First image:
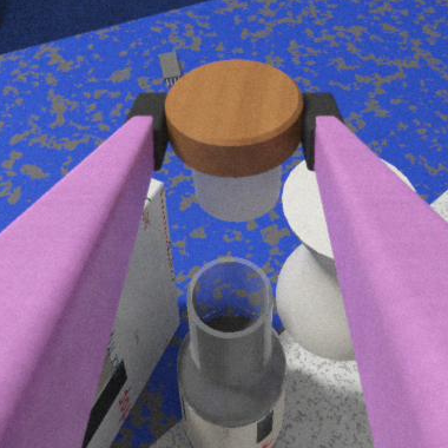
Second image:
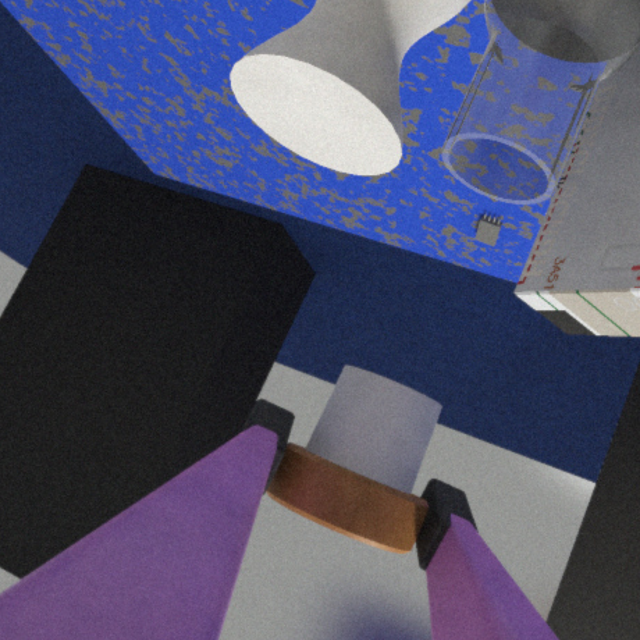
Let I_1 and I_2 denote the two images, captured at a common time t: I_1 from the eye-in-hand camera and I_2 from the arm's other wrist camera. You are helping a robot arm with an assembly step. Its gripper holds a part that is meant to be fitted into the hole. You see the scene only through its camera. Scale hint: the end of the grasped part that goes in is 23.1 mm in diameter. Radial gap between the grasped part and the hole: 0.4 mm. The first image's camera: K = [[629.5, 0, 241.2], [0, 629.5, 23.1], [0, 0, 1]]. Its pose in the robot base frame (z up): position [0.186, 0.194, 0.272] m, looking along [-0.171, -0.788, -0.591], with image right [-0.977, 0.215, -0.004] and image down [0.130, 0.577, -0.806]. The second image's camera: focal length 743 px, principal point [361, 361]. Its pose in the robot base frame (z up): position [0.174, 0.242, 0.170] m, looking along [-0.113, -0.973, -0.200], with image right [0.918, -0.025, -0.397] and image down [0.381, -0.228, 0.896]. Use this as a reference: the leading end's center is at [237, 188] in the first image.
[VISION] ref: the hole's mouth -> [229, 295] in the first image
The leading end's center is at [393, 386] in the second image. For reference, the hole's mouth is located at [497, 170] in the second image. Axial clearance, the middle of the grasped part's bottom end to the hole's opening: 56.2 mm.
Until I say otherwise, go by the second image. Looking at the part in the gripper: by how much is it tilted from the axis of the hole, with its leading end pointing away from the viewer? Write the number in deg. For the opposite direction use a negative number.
-5.4

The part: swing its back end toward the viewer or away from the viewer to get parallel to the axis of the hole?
Toward

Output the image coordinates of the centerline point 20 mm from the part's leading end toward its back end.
[355, 476]

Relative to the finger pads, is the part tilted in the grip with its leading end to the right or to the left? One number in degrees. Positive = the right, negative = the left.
-1.6

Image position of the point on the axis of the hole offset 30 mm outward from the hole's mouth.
[448, 286]

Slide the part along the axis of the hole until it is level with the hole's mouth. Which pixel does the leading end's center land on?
[491, 158]

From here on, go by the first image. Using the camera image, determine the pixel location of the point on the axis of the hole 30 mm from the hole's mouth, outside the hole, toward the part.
[228, 237]

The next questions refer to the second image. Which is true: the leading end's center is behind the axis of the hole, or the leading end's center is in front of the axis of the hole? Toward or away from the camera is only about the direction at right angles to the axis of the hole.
In front

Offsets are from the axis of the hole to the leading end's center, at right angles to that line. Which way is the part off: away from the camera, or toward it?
toward

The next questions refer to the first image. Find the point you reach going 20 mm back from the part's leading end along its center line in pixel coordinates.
[235, 129]

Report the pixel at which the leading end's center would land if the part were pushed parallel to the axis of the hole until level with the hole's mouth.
[239, 306]

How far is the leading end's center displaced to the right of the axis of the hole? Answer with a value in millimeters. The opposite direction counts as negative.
2.8

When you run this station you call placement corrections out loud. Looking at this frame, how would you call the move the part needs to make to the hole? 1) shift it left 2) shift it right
1
